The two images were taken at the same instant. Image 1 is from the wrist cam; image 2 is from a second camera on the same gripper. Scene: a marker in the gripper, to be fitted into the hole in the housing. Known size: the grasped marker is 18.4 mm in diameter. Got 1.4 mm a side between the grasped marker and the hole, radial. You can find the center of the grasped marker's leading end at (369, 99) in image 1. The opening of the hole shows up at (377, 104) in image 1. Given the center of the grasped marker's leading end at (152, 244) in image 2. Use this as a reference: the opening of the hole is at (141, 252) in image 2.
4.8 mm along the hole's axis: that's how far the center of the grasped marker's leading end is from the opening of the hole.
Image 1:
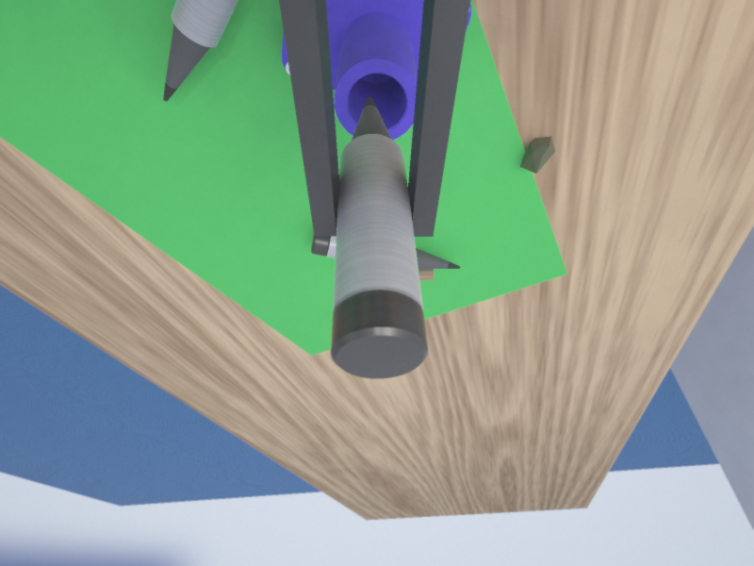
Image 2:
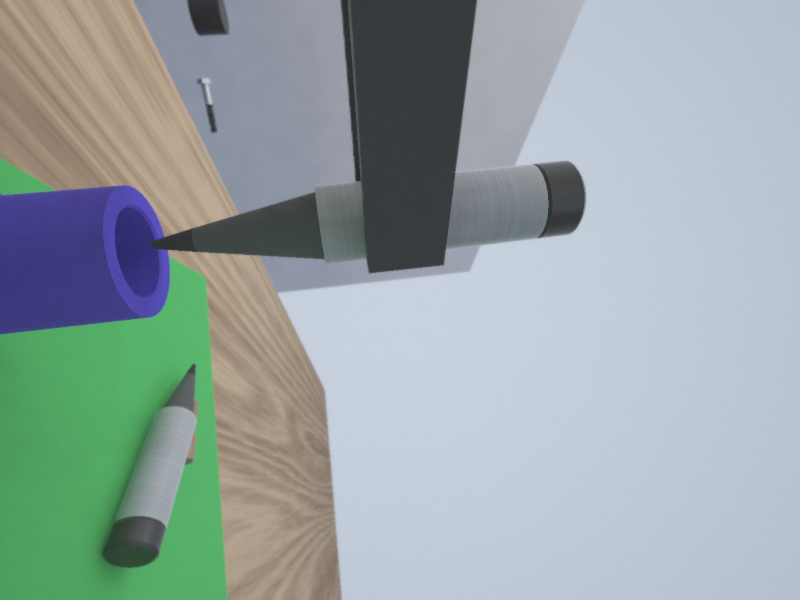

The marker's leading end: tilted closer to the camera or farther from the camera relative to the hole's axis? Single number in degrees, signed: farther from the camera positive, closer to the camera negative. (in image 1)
0

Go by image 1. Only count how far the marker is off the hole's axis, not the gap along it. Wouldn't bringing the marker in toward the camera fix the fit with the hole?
No

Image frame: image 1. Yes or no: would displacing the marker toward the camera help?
No

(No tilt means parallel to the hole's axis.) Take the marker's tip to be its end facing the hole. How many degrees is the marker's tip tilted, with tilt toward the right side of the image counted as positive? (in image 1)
-2°

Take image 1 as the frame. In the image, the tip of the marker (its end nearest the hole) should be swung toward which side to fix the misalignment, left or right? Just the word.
right
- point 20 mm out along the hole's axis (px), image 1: (377, 134)
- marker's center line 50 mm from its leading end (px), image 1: (373, 190)
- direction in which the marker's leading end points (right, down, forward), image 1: [-0.03, -0.77, 0.64]
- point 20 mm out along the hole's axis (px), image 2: (229, 244)
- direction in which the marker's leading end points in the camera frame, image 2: [-0.98, 0.14, -0.13]
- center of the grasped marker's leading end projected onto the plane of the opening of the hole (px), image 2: (130, 247)
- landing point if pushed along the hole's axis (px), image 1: (369, 92)

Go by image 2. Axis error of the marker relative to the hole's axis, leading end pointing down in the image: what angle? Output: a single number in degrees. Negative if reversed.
+1
